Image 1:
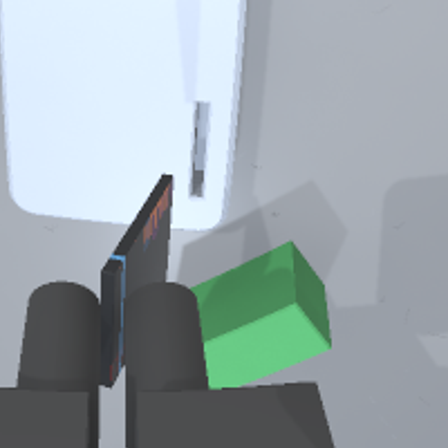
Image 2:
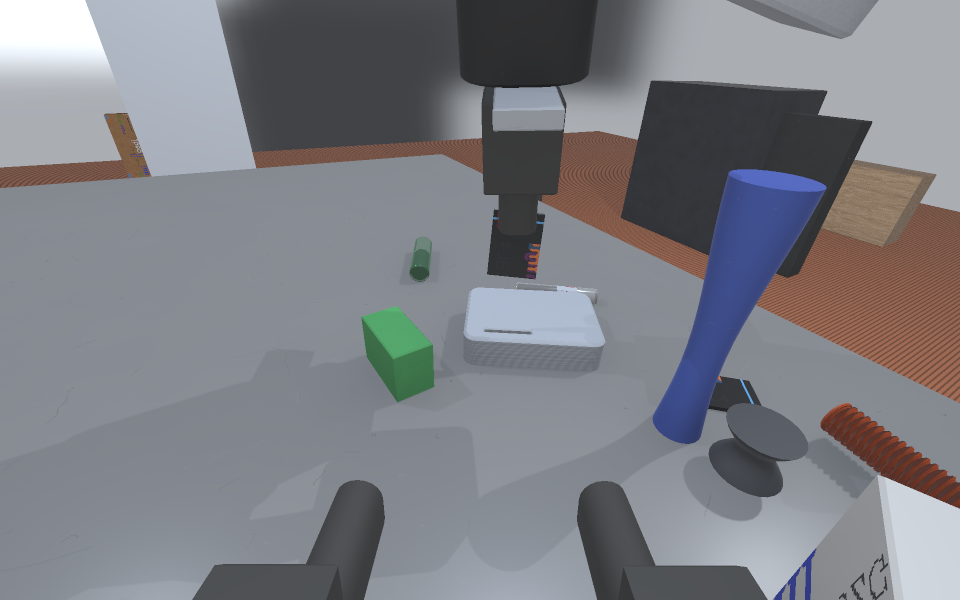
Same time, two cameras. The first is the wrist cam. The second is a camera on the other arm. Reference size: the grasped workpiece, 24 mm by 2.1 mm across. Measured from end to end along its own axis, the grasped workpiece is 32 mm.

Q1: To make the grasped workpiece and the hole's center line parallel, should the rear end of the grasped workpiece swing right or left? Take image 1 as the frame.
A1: Right
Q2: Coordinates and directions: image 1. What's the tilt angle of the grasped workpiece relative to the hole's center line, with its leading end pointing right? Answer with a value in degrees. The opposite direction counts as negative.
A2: 10
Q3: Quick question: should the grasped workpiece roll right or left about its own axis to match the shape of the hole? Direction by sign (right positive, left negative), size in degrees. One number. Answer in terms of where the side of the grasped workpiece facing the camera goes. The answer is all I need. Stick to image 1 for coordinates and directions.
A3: 0
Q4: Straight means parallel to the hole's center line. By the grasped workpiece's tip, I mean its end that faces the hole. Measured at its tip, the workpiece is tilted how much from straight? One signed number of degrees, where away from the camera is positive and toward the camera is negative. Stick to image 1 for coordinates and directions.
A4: +2°
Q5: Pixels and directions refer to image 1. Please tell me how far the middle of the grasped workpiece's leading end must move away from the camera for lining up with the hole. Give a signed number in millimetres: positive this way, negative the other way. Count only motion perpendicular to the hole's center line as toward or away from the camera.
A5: -1
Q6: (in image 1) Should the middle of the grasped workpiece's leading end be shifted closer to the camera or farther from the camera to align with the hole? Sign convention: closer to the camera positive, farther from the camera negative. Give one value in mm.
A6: 1
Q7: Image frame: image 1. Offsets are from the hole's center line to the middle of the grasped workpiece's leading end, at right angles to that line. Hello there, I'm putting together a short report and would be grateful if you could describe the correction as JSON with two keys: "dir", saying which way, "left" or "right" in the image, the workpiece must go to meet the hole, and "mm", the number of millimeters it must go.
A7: {"dir": "right", "mm": 5}
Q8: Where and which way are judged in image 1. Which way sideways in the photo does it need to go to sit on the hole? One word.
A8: right
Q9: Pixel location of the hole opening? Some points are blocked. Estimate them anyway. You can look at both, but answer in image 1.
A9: (199, 152)
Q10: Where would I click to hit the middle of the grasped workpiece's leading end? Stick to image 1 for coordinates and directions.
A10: (165, 229)
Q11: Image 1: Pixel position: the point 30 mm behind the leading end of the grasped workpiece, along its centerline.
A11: (110, 326)
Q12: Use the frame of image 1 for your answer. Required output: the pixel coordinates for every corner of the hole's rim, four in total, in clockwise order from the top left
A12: (196, 103), (208, 104), (201, 198), (190, 197)
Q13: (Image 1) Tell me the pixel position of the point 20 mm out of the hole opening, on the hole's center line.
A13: (193, 201)
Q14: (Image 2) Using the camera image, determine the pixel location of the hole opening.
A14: (507, 331)
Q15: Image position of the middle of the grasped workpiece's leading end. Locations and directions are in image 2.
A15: (511, 276)
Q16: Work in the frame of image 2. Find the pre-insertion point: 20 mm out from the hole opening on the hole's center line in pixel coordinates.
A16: (510, 298)
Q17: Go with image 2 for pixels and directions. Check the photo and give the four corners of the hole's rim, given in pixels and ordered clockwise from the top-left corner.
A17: (484, 328), (531, 330), (531, 333), (484, 331)
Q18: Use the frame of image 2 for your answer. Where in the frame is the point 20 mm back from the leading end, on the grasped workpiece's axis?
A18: (516, 236)
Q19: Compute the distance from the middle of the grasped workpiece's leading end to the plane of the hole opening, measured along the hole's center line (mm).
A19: 30 mm
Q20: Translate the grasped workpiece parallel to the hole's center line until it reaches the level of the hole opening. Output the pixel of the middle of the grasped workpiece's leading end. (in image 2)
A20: (507, 325)
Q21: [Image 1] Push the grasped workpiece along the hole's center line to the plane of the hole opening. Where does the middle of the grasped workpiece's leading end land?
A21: (179, 152)
